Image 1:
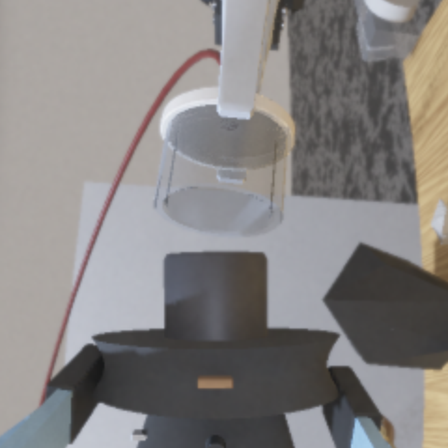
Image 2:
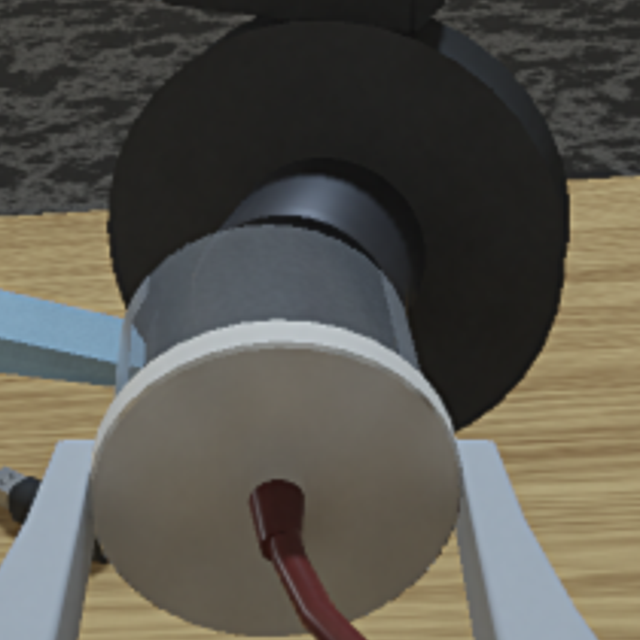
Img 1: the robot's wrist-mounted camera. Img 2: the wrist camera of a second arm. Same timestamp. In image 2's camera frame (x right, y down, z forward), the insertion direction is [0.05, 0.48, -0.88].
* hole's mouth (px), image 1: (217, 212)
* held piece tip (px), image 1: (215, 254)
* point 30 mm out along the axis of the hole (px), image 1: (201, 340)
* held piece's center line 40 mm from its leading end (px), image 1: (215, 424)
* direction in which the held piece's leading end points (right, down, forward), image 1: [0.00, -0.99, 0.14]
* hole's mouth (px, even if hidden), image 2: (265, 353)
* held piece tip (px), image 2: (292, 312)
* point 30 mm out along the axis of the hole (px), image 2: (254, 219)
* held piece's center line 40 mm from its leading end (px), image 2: (359, 196)
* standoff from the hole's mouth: 9 mm
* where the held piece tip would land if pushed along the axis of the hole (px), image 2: (298, 356)
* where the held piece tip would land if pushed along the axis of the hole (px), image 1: (219, 219)

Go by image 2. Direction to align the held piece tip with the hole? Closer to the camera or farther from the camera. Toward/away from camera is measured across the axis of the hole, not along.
closer

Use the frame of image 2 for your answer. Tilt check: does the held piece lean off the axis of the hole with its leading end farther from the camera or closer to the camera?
closer

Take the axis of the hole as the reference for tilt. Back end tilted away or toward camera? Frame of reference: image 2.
away

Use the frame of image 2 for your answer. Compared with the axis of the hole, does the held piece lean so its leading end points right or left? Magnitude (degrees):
left, 15.9 degrees

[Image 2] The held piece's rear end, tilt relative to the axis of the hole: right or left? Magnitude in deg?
right, 15.9 degrees

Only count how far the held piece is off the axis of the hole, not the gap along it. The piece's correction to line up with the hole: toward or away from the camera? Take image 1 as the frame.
Toward
